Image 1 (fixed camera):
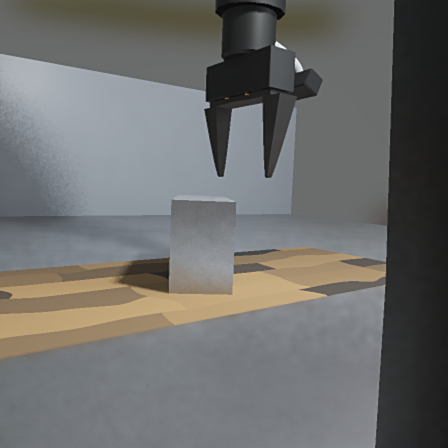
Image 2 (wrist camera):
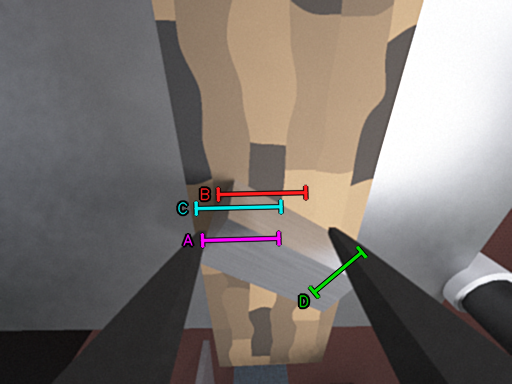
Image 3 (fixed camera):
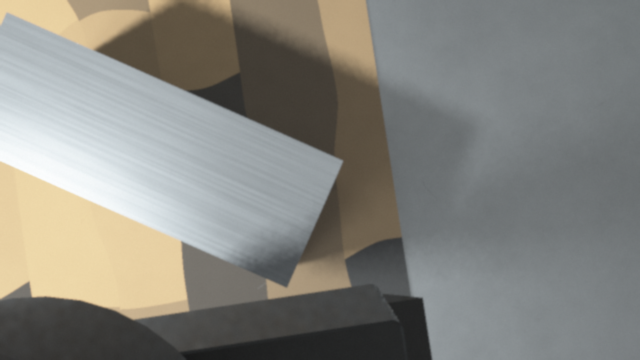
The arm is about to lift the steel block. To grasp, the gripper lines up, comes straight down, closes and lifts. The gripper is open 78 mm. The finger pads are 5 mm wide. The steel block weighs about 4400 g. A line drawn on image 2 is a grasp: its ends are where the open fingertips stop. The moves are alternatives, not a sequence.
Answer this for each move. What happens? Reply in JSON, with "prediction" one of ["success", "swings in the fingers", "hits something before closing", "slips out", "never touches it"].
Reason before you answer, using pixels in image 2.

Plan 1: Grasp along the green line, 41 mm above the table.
Open fingertips: (314, 292) and (361, 252)
Way in: clear.
Between the pads: nothing. They close 11 mm to the side of it.
Answer: {"prediction": "never touches it"}

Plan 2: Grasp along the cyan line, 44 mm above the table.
Open fingertips: (196, 208) and (280, 206)
Way in: clear.
The fingers overlap it by 32 mm from their tips.
They meet a corner or a slope.
That's too steep for friction to hold.
Answer: {"prediction": "slips out"}
